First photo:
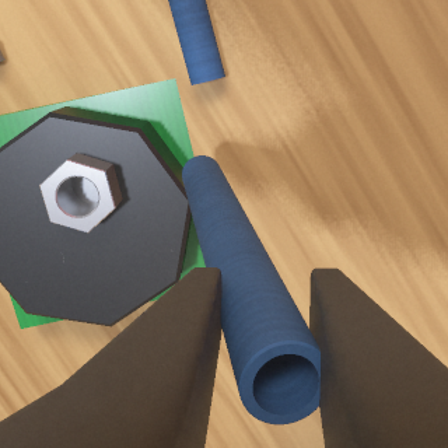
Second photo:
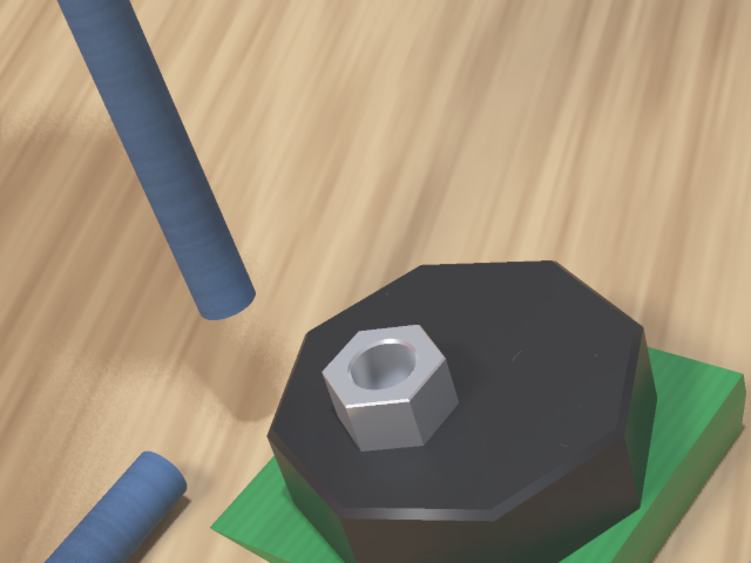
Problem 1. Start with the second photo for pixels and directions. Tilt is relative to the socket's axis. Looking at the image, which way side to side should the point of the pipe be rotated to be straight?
Left

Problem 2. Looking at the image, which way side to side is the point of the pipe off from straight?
Right

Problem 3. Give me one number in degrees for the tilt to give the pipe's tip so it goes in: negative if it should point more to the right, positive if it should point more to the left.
+2°

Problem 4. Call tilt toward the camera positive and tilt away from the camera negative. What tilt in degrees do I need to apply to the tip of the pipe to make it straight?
-8°

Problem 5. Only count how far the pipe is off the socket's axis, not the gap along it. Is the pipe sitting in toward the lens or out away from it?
out

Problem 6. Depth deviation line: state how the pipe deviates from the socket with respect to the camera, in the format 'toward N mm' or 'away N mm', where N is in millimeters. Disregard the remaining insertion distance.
away 35.4 mm

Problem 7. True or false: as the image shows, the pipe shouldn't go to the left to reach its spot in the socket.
True
